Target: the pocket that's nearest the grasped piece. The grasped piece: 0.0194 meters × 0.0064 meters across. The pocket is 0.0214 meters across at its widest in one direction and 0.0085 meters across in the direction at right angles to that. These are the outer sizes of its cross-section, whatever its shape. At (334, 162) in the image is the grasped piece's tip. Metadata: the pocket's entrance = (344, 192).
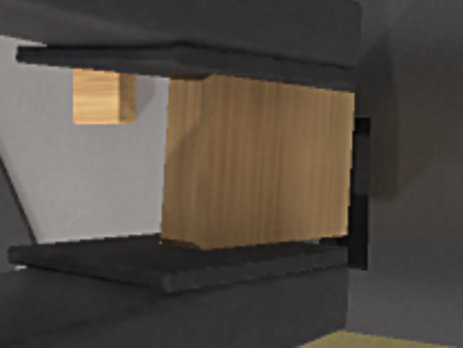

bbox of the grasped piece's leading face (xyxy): [316, 98, 352, 228]
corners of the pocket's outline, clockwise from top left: (321, 116), (370, 116), (367, 270), (318, 265)
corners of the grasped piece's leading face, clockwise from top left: (324, 98), (352, 99), (345, 228), (316, 224)
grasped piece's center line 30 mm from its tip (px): (183, 160)
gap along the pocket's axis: 2.6 mm
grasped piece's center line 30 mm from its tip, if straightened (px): (176, 164)
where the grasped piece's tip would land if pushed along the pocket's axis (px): (345, 162)
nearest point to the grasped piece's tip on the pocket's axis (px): (333, 192)
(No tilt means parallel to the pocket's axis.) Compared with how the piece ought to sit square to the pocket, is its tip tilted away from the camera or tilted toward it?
Away from the camera
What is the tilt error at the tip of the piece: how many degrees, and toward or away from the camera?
2° away from the camera
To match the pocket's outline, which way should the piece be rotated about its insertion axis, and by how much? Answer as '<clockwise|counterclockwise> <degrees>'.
counterclockwise 2
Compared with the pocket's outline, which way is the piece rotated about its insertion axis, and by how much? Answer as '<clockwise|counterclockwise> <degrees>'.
clockwise 2
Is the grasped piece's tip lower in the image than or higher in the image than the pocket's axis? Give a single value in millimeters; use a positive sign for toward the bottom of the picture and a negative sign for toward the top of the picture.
-4.2
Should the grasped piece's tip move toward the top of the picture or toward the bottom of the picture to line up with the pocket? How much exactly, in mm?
down, 4.2 mm
